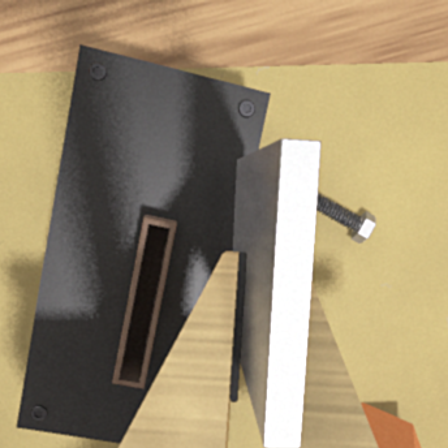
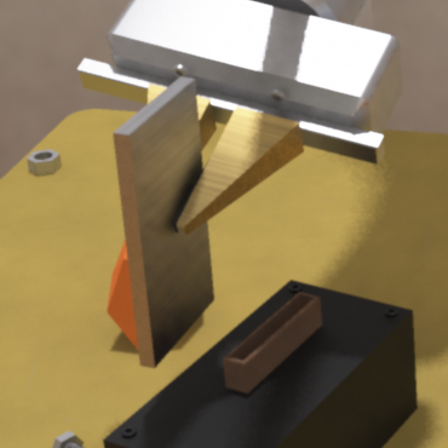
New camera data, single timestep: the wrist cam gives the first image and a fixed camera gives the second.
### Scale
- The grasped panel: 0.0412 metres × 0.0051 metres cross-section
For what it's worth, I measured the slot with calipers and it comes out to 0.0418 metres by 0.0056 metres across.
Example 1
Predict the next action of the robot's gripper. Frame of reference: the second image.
Turn the grasped panel 10 degrees clockwise, as seen from its rear end. Move the grasped panel 29.8 mm right and 3.3 mm farther from the camera. Then guide it straight in.
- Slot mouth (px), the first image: (143, 305)
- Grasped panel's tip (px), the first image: (243, 244)
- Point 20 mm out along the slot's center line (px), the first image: (140, 321)
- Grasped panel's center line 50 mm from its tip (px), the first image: (265, 270)
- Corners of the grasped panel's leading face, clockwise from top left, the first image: (236, 159), (257, 161), (248, 324), (229, 323)
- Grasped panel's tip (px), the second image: (178, 332)
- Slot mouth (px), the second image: (272, 326)
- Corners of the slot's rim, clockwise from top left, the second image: (228, 356), (300, 293), (314, 297), (243, 360)
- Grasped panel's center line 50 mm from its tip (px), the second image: (164, 195)
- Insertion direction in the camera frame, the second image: [-0.01, 0.89, 0.46]
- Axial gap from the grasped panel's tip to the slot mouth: 4.5 mm
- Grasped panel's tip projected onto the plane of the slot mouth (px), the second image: (180, 343)
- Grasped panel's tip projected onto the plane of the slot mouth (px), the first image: (241, 242)
